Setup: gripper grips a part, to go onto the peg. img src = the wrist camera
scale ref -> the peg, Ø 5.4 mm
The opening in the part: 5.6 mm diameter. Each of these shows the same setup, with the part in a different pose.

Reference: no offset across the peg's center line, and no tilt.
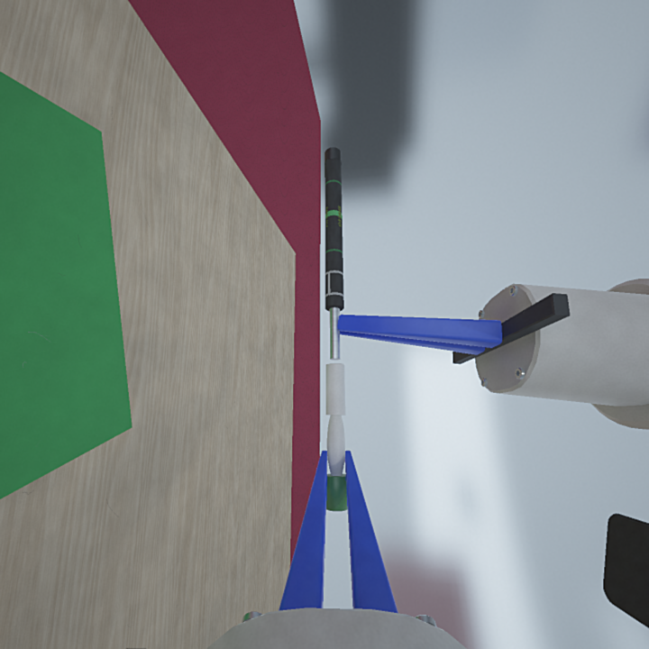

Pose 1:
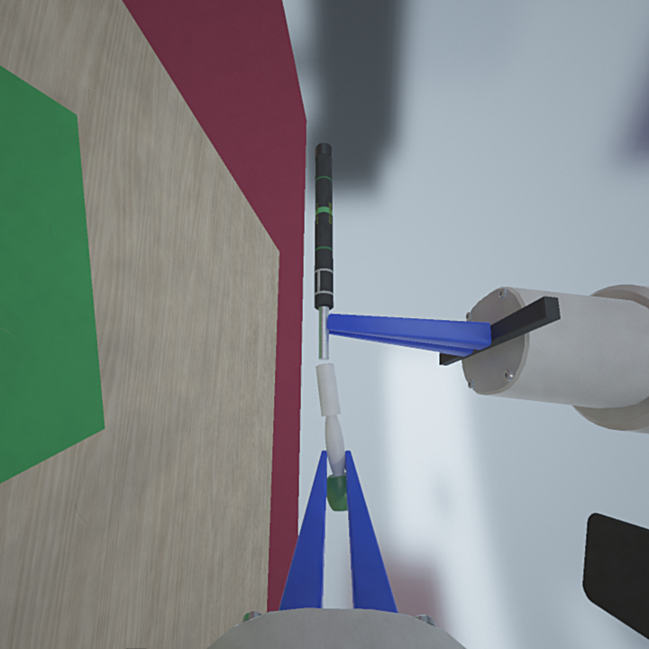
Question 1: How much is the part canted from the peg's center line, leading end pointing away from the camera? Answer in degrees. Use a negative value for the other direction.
-1
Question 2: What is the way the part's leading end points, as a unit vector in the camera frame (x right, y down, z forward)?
[-0.13, -0.95, 0.28]
